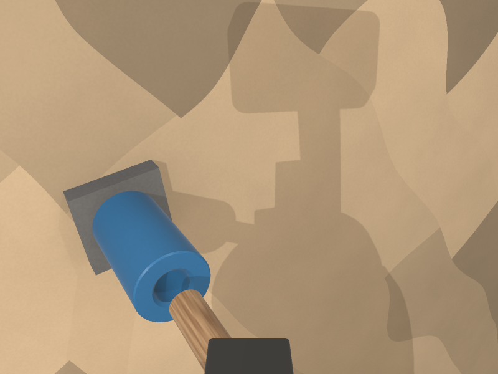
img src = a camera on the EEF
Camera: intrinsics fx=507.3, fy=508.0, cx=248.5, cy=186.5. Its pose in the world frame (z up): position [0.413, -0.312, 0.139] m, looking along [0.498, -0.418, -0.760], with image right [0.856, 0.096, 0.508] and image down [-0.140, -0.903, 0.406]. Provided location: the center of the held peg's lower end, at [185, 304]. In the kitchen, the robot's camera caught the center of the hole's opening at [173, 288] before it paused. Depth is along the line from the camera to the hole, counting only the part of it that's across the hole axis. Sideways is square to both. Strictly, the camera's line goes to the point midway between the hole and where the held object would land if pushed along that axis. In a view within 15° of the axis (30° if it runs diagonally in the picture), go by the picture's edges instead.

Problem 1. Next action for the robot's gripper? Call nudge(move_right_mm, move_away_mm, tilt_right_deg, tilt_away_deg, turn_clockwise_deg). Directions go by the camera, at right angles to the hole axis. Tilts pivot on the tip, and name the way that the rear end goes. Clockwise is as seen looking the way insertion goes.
nudge(-0.1, -0.3, 2, 1, 0)
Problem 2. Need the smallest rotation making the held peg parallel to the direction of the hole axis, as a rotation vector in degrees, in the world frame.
[0, 2, 0]
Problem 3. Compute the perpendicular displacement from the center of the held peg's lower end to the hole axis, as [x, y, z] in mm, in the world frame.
[-0.2, 0.2, 0.0]
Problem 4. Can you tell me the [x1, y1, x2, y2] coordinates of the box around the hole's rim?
[155, 271, 191, 304]
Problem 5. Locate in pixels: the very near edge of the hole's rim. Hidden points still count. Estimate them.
[165, 276]
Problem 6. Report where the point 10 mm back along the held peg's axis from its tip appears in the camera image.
[202, 330]
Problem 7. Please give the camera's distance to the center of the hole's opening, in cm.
13.1 cm
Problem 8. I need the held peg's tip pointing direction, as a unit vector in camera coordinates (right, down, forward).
[-0.48, -0.41, 0.78]
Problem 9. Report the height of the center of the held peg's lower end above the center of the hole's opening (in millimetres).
6.9 mm
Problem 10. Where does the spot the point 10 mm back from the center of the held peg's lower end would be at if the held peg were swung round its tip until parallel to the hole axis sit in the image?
[204, 330]
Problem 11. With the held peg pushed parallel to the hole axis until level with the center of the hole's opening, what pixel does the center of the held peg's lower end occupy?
[174, 288]
